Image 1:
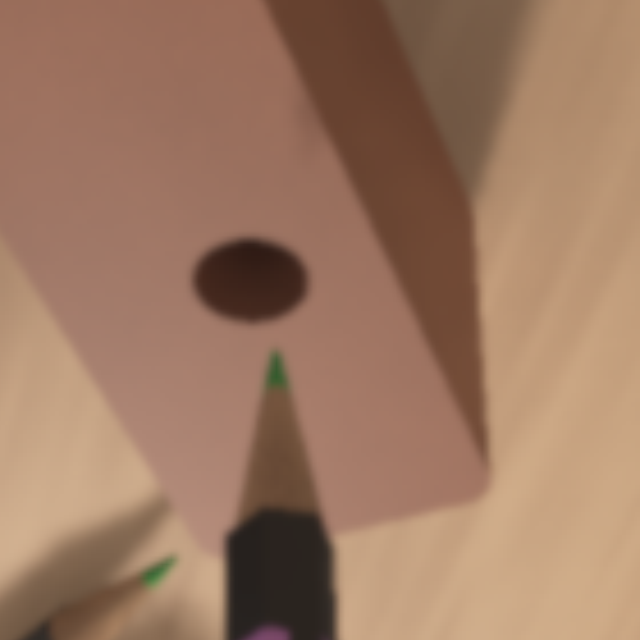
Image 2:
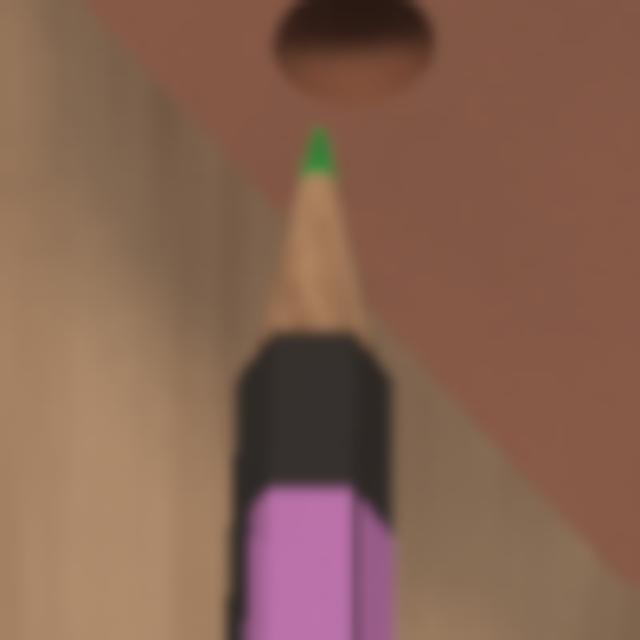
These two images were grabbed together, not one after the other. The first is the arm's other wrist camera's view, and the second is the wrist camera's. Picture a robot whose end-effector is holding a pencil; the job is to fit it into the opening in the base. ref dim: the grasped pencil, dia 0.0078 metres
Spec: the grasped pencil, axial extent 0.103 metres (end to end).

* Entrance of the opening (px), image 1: [250, 281]
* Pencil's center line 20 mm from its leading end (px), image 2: [313, 405]
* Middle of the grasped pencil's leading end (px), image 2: [319, 132]
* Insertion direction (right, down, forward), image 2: [-0.05, -0.65, 0.76]
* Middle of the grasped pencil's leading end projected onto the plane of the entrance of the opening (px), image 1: [277, 286]
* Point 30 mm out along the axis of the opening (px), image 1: [238, 587]
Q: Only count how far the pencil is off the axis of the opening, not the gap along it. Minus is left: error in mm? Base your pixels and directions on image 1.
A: 2 mm
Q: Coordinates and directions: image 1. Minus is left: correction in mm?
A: -2 mm
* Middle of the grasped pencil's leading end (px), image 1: [275, 353]
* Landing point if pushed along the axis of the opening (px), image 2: [316, 45]
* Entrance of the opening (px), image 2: [354, 44]
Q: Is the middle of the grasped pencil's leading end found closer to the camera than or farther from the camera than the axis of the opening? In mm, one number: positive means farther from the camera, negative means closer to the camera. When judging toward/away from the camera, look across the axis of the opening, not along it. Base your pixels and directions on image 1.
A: 0
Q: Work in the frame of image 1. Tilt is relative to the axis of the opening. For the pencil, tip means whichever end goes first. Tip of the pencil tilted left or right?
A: Left
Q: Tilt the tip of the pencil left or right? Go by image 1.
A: Right
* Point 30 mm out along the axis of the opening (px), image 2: [373, 445]
